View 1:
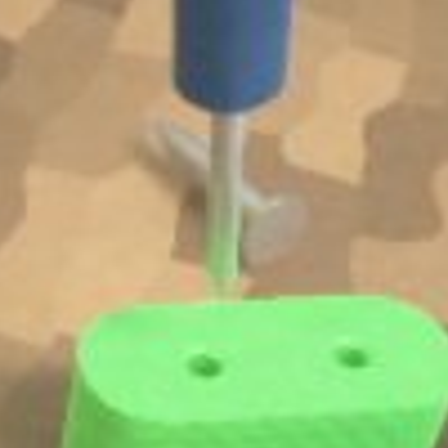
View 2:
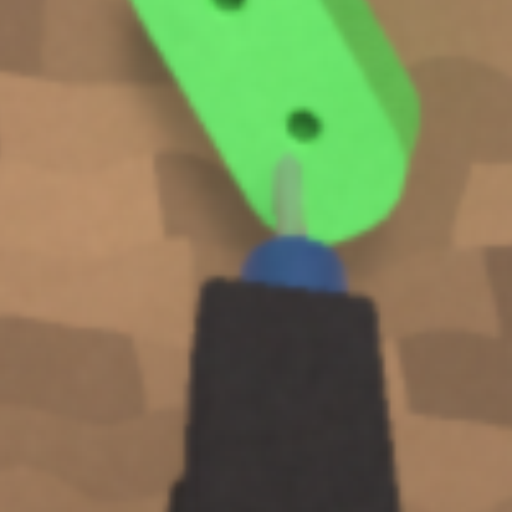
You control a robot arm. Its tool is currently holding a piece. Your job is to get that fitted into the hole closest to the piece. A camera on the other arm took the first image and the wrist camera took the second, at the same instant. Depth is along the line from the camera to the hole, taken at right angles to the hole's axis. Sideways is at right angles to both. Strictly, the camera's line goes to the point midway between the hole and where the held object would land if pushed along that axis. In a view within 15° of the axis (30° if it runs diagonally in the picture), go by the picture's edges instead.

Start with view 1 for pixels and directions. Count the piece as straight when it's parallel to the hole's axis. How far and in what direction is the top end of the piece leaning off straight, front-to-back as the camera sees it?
9° toward the camera

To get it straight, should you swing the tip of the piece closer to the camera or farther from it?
closer

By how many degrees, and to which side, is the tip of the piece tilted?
8° to the right

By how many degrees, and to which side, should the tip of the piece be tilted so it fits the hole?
8° to the left

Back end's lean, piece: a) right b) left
b
